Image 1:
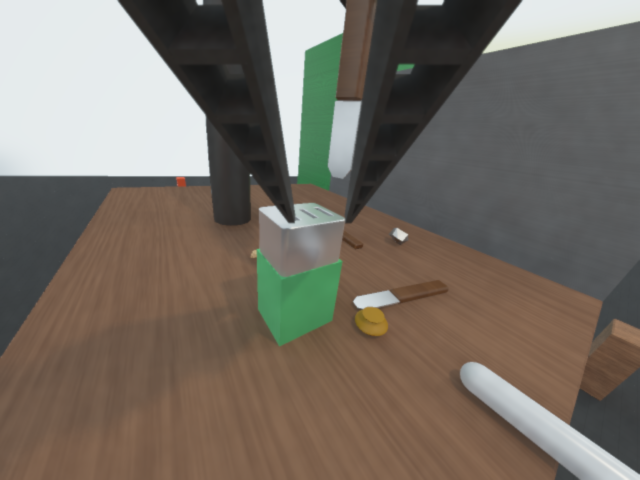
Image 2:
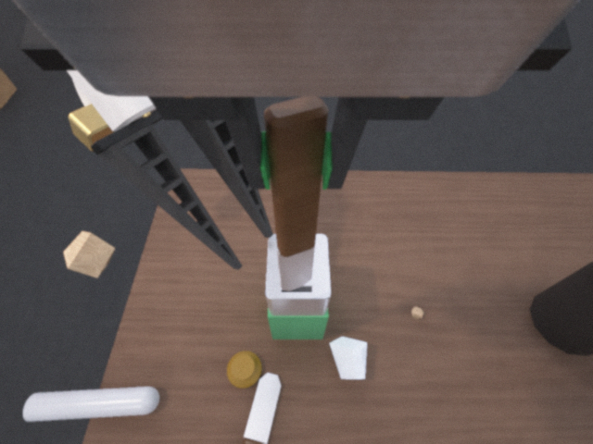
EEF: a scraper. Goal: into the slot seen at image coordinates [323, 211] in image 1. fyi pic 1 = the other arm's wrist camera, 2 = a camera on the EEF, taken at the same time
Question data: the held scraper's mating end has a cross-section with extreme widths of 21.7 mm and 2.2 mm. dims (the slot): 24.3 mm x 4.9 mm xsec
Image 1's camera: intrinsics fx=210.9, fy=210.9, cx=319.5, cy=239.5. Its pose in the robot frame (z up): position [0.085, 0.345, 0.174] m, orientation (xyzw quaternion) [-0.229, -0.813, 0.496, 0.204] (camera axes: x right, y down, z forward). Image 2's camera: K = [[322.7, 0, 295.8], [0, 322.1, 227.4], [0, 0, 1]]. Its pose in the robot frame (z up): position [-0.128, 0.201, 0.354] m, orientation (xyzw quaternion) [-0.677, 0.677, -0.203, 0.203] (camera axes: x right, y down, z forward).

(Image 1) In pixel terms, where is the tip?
[337, 177]
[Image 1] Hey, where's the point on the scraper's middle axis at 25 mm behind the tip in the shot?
[342, 146]
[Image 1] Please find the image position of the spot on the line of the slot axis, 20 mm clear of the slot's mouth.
[325, 189]
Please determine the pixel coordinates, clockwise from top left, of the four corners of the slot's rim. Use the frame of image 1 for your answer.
[313, 207], [318, 207], [333, 215], [329, 215]
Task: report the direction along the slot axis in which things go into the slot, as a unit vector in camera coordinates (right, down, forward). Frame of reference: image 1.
[-0.10, 0.90, 0.43]
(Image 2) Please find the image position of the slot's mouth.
[296, 288]
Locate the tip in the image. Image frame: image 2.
[296, 287]
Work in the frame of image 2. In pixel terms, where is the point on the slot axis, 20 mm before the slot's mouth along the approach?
[296, 278]
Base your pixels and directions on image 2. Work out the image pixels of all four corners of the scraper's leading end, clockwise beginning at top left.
[289, 289], [302, 284], [303, 285], [289, 290]
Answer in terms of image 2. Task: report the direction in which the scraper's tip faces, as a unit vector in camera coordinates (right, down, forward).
[0.00, 0.55, 0.84]
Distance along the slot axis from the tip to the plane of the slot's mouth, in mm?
30 mm
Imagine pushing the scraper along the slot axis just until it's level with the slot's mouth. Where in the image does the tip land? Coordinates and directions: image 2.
[296, 303]
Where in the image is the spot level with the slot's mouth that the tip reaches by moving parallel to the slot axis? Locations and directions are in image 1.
[333, 210]
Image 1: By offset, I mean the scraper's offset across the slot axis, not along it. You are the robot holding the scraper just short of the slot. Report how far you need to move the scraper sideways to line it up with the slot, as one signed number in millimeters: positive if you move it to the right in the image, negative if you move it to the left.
-9 mm
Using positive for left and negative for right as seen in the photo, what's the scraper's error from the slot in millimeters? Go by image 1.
-9 mm
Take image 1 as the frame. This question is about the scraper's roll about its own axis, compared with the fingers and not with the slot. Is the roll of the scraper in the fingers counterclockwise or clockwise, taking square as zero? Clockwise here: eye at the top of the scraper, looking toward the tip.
counterclockwise
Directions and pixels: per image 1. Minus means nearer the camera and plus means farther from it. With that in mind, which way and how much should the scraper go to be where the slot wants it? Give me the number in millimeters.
-7 mm
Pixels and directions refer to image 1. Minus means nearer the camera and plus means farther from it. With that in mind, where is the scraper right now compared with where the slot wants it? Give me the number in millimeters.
+7 mm
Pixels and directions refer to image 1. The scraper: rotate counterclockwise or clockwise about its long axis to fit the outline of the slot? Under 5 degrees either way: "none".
clockwise
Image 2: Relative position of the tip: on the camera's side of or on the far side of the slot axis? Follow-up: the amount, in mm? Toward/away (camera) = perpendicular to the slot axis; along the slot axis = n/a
12 mm to the camera's side
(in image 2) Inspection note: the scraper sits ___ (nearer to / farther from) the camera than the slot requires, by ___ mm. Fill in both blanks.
Nearer to, 12 mm
